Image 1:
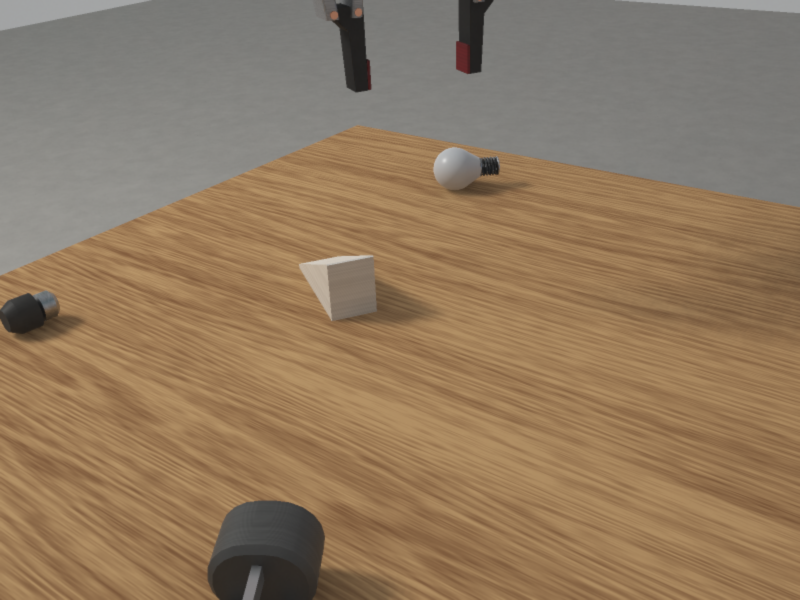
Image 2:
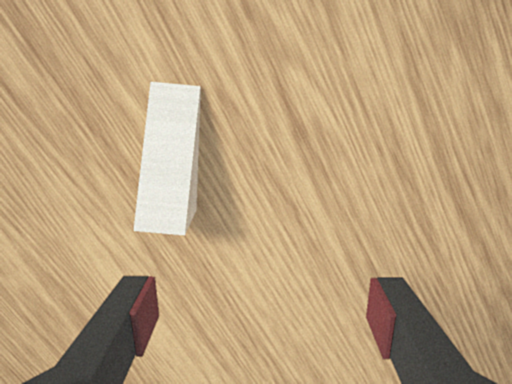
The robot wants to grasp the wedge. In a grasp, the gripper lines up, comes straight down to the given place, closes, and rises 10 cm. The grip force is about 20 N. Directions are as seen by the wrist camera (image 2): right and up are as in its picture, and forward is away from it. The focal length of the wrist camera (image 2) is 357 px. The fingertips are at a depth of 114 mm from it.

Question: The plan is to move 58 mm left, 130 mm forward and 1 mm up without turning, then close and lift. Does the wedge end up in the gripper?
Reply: No.
